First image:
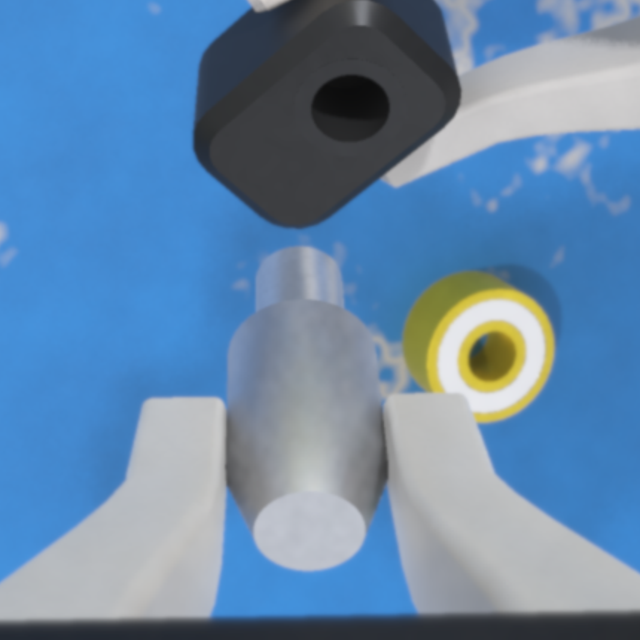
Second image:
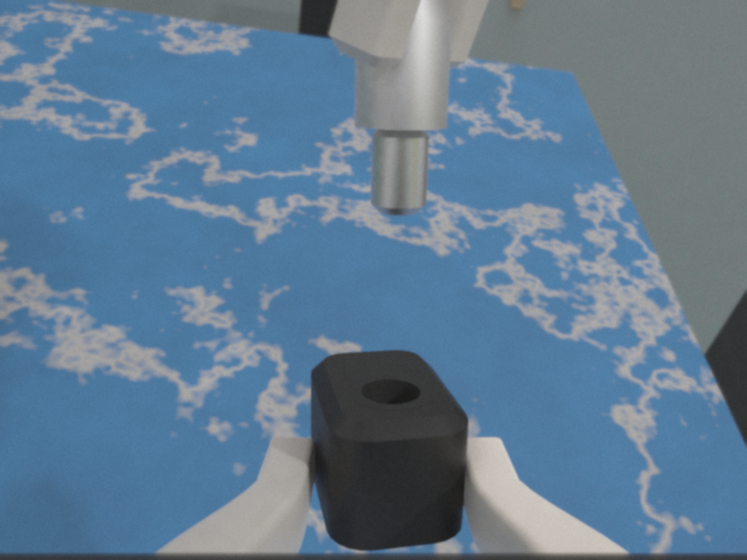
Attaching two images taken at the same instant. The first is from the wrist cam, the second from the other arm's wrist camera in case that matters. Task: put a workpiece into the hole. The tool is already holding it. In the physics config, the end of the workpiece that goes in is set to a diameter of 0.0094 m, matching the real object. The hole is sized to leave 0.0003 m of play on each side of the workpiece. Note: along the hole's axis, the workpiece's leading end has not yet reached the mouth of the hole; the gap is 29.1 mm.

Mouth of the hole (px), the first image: x=350, y=108
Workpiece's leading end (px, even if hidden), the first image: x=298, y=273
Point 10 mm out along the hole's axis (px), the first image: x=354, y=150
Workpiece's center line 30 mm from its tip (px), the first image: x=306, y=474
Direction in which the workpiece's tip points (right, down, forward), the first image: [0.00, -0.50, 0.86]
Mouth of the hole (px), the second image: x=390, y=391
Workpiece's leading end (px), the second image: x=398, y=211
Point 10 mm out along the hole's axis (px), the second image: x=392, y=335
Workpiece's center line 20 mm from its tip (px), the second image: x=401, y=88
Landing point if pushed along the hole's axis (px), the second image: x=393, y=372
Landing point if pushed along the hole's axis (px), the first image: x=293, y=134
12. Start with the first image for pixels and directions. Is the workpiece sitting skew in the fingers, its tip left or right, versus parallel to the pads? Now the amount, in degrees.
0°
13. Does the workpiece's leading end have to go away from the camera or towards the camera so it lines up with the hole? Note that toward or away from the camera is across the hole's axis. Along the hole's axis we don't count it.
Towards
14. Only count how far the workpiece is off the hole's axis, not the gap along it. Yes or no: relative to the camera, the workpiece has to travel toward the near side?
Yes
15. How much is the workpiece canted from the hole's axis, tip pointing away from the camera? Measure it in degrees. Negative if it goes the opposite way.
0
